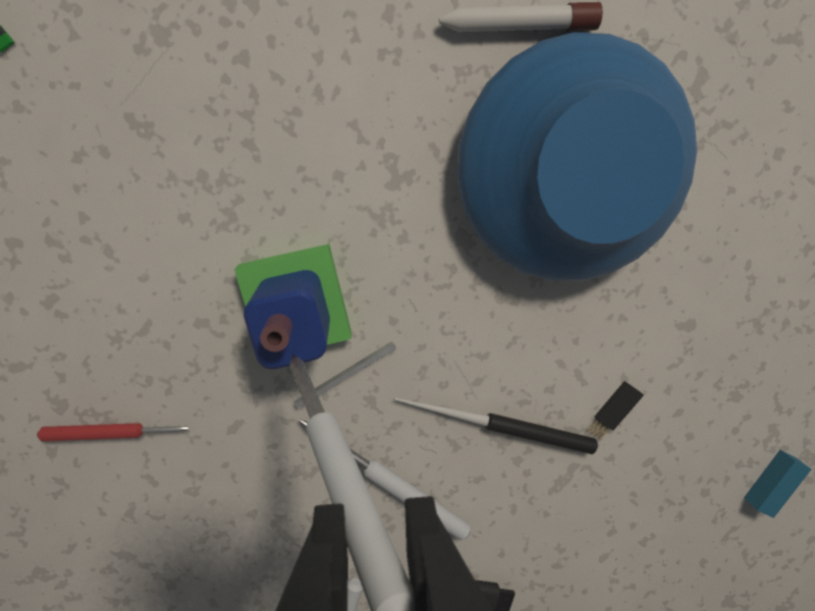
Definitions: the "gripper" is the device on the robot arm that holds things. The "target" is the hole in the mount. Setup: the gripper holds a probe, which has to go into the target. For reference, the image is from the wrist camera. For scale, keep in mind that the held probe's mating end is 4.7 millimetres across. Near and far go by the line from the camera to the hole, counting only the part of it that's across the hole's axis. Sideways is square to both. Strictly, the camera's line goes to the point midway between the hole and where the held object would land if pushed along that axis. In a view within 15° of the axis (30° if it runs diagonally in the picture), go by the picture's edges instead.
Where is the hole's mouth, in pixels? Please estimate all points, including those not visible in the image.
(274, 338)
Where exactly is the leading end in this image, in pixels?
(292, 355)
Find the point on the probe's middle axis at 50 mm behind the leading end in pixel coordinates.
(328, 443)
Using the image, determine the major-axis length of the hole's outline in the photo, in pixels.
15 px
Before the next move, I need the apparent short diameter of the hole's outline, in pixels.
14 px
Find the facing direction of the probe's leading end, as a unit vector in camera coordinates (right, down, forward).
[-0.36, -0.40, 0.84]
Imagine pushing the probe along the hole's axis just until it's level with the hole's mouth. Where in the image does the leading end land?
(293, 351)
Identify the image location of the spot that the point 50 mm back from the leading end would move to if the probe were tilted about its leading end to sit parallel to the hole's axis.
(273, 426)
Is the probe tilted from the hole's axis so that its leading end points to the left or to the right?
Left
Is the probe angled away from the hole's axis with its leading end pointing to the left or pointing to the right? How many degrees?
Left, 18°
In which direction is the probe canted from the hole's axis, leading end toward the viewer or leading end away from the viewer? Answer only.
Toward
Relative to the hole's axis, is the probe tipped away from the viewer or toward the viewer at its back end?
Away
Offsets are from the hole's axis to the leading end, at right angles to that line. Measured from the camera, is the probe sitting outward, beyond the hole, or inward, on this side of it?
Outward
